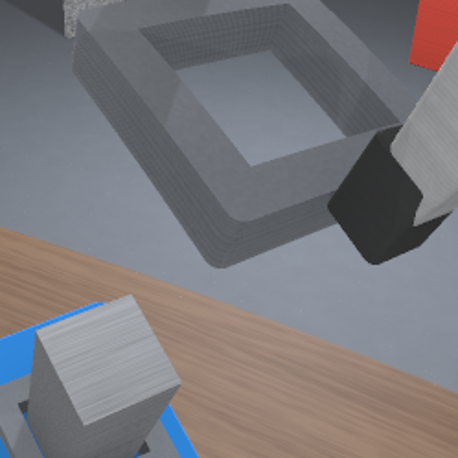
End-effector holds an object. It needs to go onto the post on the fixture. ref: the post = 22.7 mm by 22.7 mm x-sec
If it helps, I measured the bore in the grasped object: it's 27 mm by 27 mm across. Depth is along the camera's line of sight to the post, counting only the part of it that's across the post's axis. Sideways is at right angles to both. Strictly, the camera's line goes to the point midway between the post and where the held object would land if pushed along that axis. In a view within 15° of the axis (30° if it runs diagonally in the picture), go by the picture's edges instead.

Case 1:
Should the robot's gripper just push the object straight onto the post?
Not yet. Shift the object 7.0 mm left and 15.9 mm towards the camera. Then slide it straight on.
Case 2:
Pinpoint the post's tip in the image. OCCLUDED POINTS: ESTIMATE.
(108, 356)
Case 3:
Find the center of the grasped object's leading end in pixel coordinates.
(251, 122)
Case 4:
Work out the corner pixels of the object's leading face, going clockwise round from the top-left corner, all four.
(66, 65), (276, 21), (425, 190), (212, 274)
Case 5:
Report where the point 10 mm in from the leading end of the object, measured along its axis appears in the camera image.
(272, 73)
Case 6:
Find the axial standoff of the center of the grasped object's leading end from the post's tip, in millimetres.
57.5 mm
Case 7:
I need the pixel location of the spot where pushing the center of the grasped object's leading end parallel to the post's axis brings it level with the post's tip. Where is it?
(165, 308)
